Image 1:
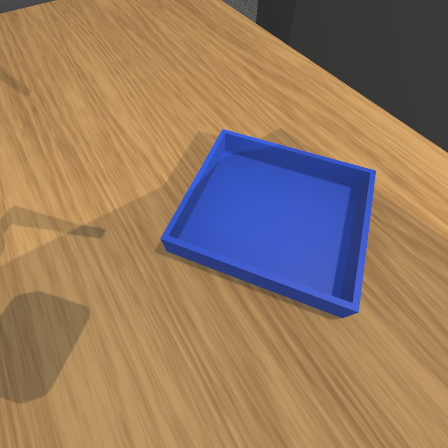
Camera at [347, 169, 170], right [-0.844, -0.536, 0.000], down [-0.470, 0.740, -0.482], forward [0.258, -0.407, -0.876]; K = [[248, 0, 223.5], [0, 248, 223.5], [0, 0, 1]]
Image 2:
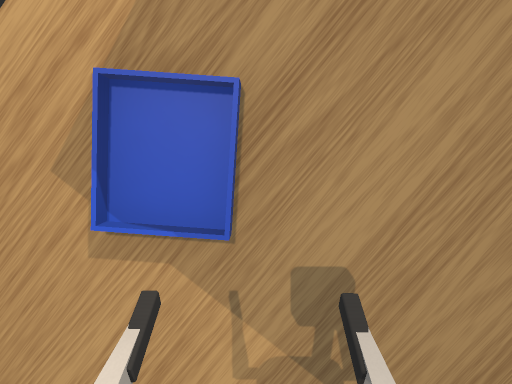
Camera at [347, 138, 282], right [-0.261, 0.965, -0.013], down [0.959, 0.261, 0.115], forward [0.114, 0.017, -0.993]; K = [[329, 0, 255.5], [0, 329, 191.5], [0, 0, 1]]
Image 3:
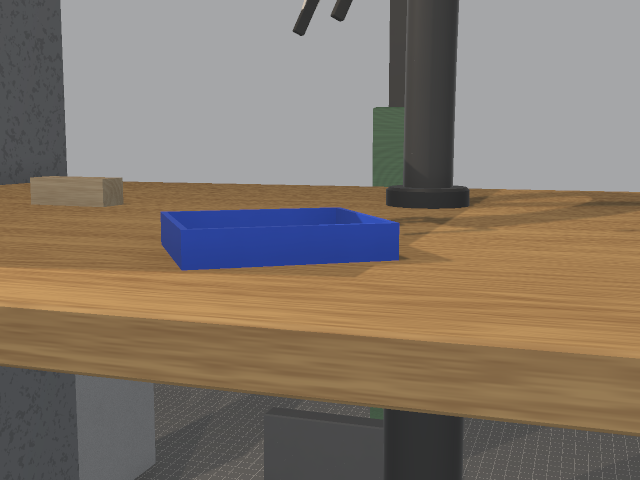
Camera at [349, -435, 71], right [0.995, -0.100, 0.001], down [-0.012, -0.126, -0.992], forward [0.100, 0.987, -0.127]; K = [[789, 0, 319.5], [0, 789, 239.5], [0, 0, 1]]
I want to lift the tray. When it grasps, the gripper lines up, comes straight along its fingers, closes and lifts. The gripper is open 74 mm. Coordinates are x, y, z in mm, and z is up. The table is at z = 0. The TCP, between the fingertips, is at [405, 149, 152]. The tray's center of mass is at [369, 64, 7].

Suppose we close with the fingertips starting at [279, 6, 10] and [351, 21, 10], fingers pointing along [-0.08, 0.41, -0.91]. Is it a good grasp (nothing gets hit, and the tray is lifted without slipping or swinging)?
Yes
